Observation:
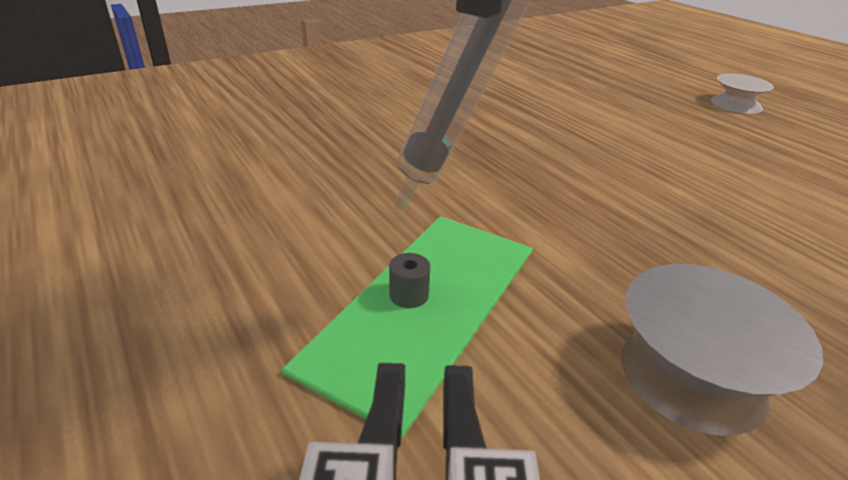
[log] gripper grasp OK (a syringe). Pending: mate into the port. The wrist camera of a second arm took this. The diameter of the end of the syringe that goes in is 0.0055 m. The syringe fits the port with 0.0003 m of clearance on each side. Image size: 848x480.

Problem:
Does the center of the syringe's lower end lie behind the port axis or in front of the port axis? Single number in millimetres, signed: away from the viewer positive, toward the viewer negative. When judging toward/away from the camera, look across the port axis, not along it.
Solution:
-3.8
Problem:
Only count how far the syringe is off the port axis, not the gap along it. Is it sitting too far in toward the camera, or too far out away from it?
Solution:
Too far in toward the camera
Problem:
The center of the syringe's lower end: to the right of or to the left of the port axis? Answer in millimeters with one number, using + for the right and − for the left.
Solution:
-4.2
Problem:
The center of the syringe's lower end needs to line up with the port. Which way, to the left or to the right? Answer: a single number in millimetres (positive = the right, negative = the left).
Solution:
4.2
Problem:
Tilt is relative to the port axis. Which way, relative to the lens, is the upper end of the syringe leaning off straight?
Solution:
Toward the lens
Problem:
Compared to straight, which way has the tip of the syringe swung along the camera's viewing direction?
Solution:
Away from the camera
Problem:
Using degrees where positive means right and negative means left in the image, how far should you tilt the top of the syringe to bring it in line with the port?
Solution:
-20°
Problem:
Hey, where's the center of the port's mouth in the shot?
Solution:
(409, 264)
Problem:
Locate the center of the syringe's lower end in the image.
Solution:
(399, 206)
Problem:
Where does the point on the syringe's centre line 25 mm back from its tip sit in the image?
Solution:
(425, 153)
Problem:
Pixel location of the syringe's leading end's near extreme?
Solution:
(399, 210)
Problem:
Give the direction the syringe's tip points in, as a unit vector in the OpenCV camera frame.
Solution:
[-0.38, 0.68, 0.62]
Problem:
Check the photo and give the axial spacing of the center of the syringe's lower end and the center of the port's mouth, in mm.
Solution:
30.1
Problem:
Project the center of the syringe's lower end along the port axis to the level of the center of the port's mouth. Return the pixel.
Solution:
(399, 270)
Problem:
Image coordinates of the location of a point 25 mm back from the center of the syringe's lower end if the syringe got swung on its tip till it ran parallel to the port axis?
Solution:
(400, 143)
